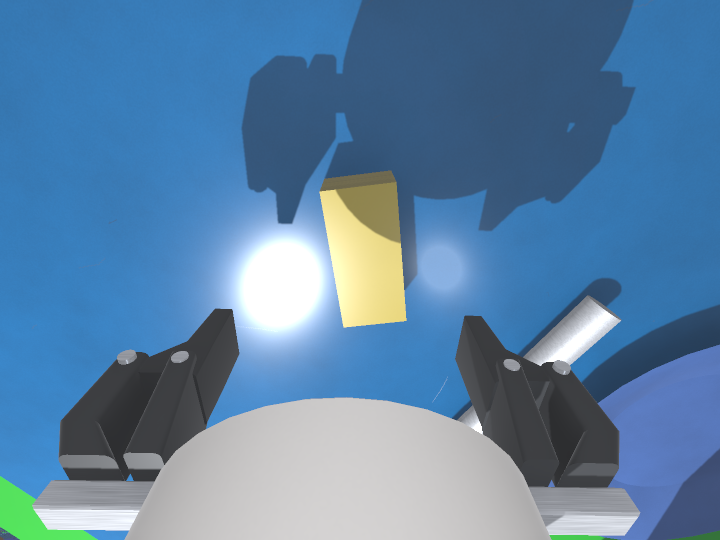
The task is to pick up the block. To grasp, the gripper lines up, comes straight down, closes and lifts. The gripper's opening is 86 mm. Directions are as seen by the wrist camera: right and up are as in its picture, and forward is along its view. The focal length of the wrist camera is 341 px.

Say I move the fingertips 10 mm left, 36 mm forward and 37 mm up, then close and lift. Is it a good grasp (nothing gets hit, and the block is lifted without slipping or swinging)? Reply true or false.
true

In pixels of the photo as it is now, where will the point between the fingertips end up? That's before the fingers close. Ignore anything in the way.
(331, 246)
